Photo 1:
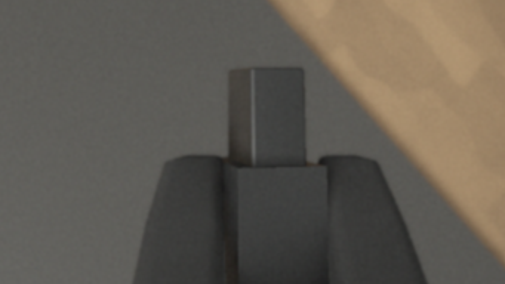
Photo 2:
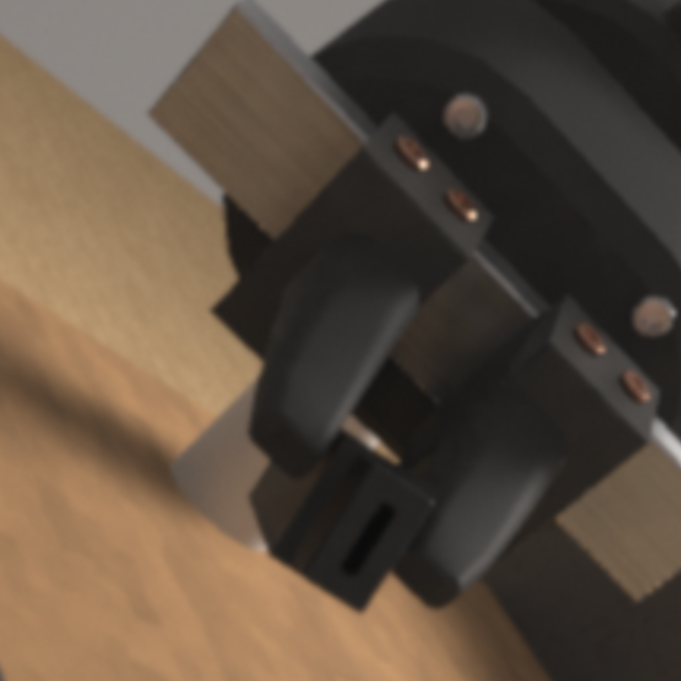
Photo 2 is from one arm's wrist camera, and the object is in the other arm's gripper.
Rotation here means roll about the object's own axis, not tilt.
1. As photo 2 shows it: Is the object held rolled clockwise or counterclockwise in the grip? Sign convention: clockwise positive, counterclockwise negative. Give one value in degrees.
-11
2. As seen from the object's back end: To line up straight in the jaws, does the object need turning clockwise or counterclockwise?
counterclockwise
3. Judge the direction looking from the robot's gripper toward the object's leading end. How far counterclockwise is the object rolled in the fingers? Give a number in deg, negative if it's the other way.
-11
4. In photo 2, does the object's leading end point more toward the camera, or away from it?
toward
